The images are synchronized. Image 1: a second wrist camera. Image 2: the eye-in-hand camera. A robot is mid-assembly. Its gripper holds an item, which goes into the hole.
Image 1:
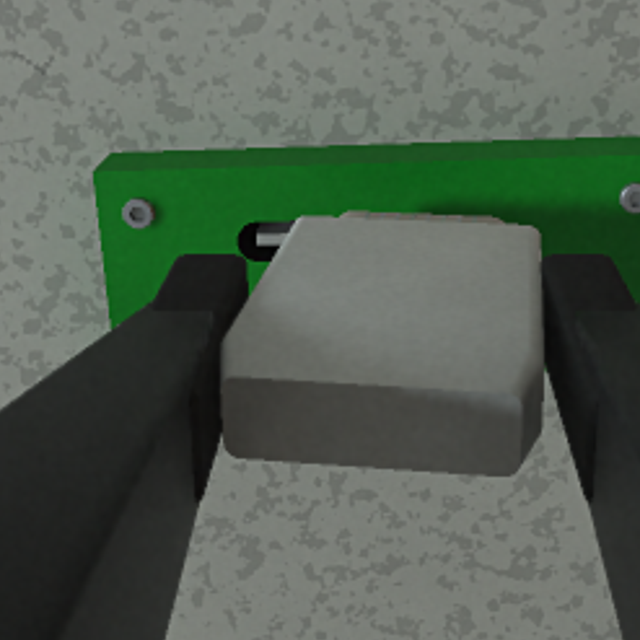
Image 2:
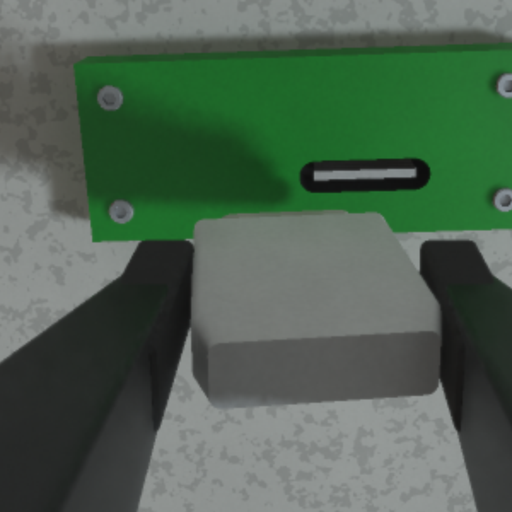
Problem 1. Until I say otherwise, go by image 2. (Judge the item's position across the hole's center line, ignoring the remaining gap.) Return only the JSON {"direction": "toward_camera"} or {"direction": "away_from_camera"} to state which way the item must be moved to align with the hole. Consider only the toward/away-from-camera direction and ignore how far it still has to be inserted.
{"direction": "toward_camera"}

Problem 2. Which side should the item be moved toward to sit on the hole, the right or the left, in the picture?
right

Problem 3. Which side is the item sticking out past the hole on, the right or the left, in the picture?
left

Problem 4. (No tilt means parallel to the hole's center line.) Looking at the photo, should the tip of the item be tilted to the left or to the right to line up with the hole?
To the right.

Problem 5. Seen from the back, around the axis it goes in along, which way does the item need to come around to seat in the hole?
Counterclockwise
